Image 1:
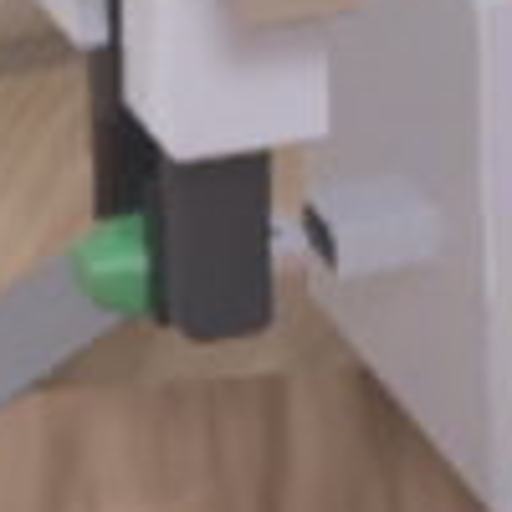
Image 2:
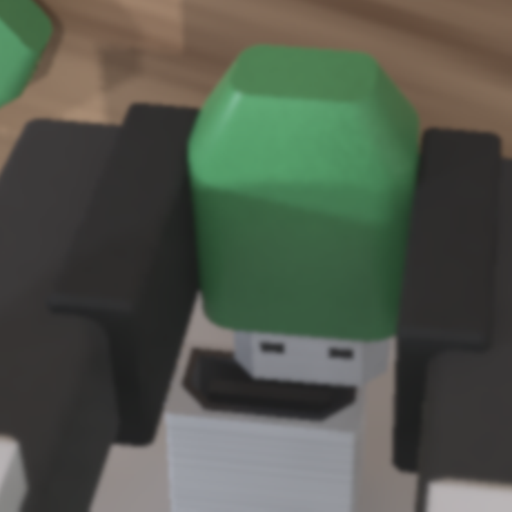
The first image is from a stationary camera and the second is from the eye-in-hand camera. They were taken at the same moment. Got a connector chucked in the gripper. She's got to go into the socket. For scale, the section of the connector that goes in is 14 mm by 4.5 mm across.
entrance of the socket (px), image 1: [319, 234]
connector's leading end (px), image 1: [295, 233]
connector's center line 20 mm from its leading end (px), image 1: [167, 259]
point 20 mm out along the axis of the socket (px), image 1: [189, 258]
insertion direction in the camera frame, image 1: [0.97, -0.20, 0.13]
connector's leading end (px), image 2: [311, 362]
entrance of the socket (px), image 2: [269, 385]
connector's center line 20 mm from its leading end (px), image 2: [307, 199]
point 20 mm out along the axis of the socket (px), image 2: [269, 225]
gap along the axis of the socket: 2.6 mm
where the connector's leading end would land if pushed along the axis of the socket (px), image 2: [311, 381]
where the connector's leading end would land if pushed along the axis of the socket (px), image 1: [311, 230]

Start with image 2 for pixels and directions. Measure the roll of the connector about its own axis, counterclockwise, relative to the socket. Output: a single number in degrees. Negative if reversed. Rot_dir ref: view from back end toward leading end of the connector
0

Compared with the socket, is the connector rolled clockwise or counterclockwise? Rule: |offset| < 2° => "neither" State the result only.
neither

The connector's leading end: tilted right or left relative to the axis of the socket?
right

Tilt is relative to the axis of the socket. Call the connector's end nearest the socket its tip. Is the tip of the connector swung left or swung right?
It's swung right.

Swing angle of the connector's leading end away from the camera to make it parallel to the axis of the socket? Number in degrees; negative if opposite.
0

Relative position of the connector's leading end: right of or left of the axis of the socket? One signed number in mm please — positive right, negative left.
3.8

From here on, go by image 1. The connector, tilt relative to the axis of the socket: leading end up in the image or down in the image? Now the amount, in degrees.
1° up

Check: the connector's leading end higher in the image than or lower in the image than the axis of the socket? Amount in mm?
0.7 mm higher

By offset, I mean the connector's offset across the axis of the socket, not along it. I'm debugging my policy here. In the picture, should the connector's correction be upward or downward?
Downward
